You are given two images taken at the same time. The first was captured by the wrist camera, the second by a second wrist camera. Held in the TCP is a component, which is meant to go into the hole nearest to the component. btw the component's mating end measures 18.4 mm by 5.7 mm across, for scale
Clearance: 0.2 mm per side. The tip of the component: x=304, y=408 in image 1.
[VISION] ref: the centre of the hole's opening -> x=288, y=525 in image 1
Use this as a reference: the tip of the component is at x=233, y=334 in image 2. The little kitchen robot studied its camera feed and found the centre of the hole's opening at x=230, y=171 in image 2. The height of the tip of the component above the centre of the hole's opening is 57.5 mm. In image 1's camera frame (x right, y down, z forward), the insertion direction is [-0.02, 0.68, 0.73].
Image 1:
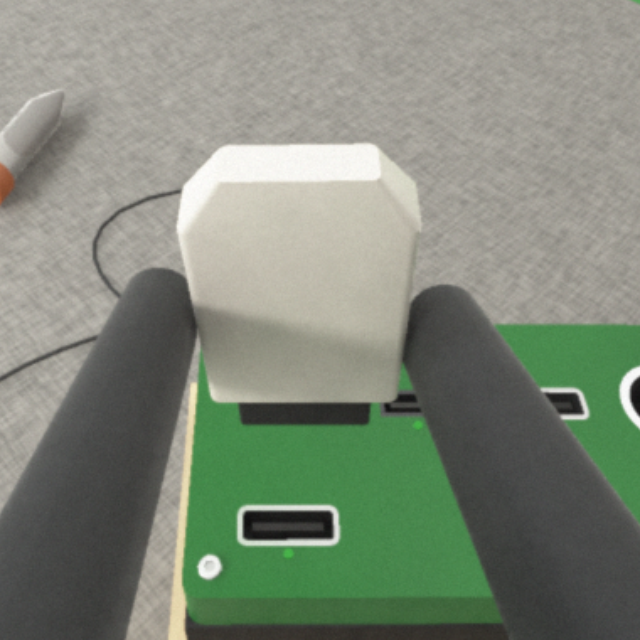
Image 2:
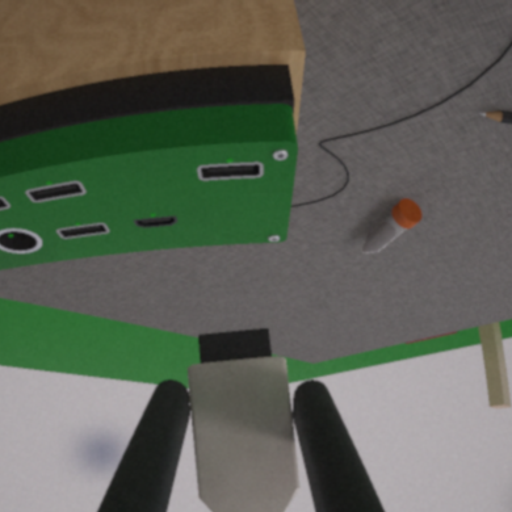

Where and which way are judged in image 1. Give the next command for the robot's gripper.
Tilt the component's rear end 3.2 deg to the right, pivoting on its tip. Shift the component 1.4 mm to the left and 6.1 mm away from the viewer. Then slide it straight in.
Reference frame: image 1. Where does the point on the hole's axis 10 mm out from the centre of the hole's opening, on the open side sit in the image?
x=289, y=504
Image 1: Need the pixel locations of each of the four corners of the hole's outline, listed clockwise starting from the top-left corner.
x=242, y=510, x=333, y=510, x=334, y=540, x=242, y=540
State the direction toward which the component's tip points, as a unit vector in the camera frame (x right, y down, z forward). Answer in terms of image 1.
[0.03, 0.68, 0.73]
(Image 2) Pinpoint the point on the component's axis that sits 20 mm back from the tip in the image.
x=241, y=409
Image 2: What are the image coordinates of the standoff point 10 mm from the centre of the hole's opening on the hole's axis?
x=231, y=195
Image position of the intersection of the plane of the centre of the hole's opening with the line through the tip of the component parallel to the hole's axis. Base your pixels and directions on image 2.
x=226, y=159
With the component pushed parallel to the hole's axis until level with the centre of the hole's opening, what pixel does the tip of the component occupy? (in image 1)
x=292, y=555
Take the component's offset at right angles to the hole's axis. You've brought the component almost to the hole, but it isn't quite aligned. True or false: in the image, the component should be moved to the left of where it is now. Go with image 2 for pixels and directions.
False
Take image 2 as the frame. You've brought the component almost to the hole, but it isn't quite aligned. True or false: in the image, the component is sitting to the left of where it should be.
True
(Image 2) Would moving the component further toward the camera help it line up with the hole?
No
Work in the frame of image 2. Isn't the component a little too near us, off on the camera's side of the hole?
Yes
